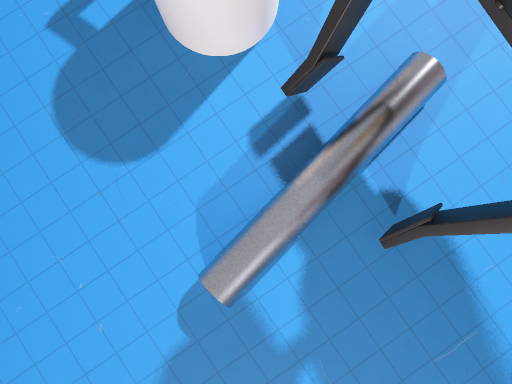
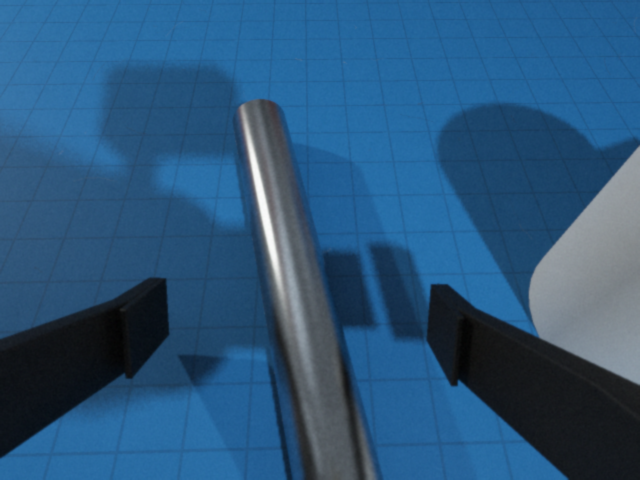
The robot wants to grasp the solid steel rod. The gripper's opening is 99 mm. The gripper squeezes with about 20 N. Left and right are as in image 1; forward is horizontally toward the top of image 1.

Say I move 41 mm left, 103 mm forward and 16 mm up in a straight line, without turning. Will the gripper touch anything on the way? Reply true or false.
true
